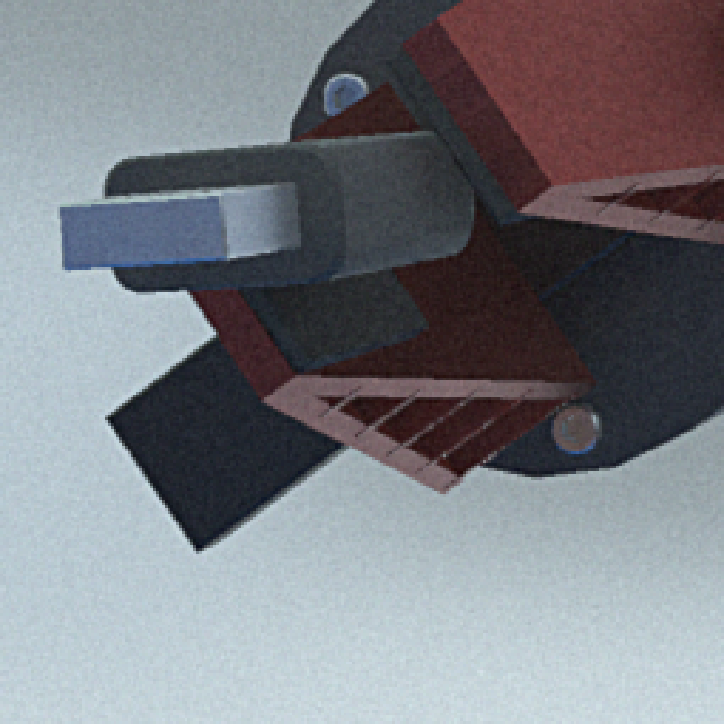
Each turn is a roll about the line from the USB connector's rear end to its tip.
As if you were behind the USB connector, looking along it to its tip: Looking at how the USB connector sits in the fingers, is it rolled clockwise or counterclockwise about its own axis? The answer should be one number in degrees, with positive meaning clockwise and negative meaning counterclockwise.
-31
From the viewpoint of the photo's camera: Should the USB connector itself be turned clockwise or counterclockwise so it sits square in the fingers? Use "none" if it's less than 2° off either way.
counterclockwise
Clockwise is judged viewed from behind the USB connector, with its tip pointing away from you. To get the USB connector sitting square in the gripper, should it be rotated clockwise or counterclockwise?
clockwise
